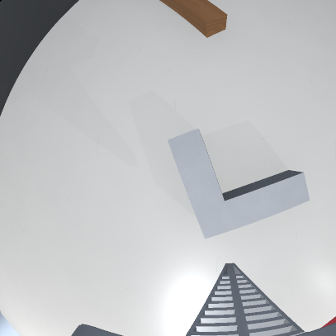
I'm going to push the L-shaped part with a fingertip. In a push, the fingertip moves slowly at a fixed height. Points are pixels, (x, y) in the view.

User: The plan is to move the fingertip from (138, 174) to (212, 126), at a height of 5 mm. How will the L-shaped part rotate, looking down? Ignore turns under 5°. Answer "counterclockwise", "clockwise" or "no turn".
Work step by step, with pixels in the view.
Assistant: In the view, it goes mostly right.
The center of mass is at (231, 189).
The push's line passes above the center of mass.
Pushing right, above the center of mass, turns it clockwise.
Answer: clockwise
